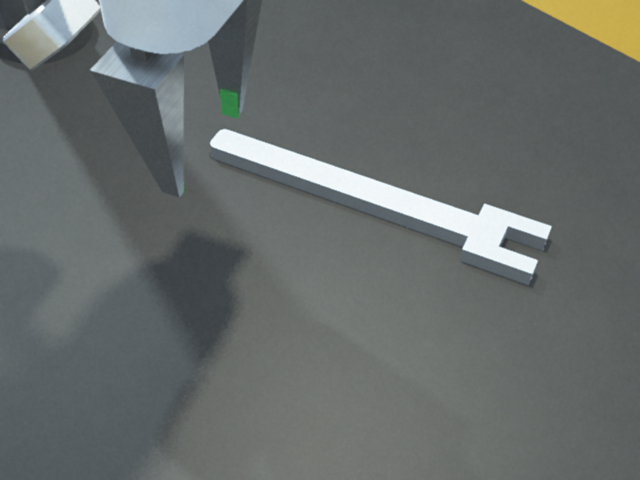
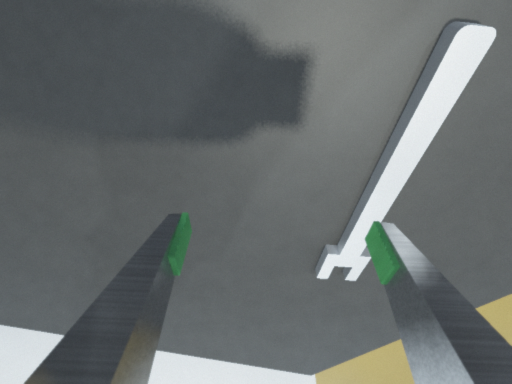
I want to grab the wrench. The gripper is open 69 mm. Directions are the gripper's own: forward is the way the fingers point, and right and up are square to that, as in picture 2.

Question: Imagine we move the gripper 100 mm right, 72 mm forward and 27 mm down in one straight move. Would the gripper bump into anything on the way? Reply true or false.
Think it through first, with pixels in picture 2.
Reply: Path of the gripper's tip: (279, 225) to (418, 177)
Height above the table: 111 mm to 38 mm
Nothing is in the way.
Answer: false

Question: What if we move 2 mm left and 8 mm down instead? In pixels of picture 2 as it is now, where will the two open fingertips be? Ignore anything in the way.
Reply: (187, 234) and (355, 241)

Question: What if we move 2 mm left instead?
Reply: (186, 221) and (364, 229)

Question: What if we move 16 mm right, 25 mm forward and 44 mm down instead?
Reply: (237, 241) and (356, 246)
